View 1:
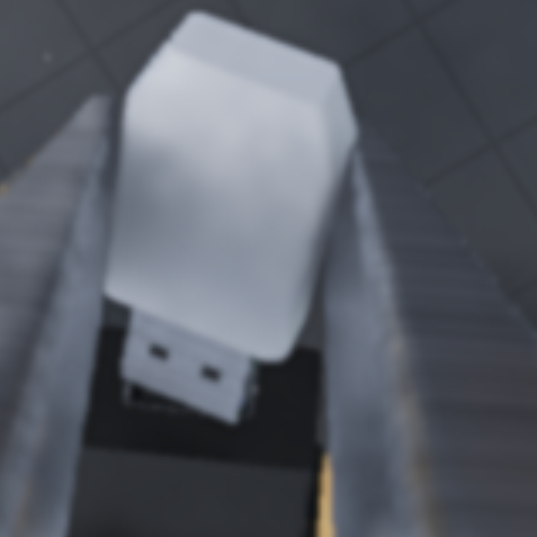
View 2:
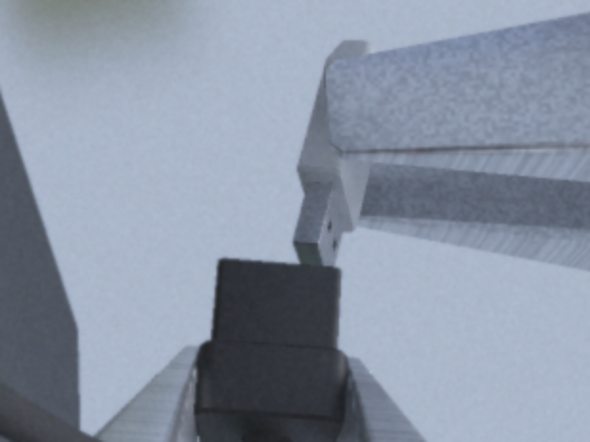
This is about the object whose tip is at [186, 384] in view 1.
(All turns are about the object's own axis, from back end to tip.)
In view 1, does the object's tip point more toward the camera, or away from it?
away

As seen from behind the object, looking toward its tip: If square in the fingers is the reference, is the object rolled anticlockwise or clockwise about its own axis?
clockwise

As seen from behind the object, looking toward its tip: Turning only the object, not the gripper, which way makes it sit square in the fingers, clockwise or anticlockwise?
anticlockwise
